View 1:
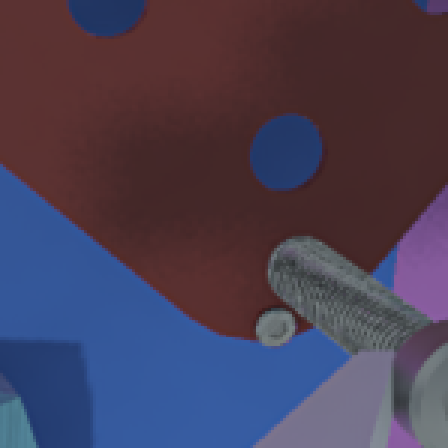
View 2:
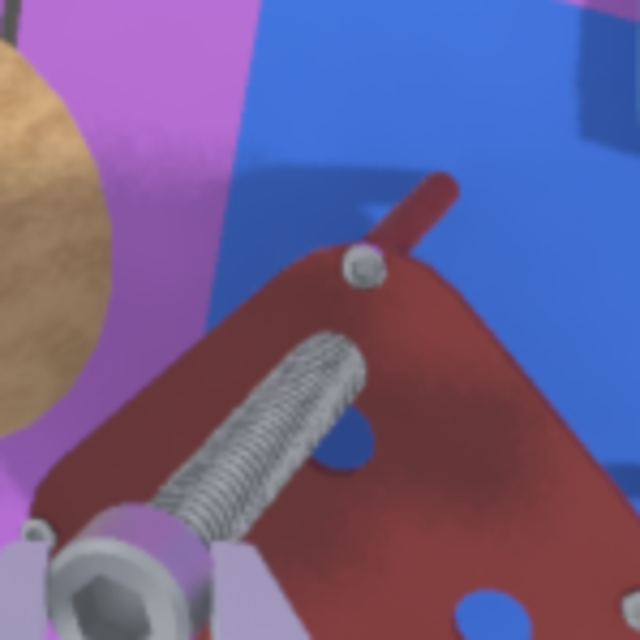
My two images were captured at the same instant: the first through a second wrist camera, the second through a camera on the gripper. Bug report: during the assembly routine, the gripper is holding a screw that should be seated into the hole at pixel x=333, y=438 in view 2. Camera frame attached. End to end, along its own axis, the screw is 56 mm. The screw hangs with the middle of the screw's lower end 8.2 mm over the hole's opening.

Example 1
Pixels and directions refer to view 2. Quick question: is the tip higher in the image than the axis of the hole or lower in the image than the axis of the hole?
higher

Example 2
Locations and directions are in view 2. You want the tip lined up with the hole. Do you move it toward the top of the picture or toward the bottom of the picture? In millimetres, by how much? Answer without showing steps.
down, 12.0 mm

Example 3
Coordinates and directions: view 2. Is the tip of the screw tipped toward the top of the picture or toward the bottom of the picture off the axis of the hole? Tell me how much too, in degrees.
0 degrees
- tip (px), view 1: (298, 268)
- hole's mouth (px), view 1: (288, 154)
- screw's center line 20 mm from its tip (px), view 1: (352, 308)
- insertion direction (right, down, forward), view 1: [-0.40, -0.15, 0.91]
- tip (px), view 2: (330, 366)
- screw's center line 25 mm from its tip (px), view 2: (250, 458)
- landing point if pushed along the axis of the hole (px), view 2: (352, 341)
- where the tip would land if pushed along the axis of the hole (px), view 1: (279, 253)
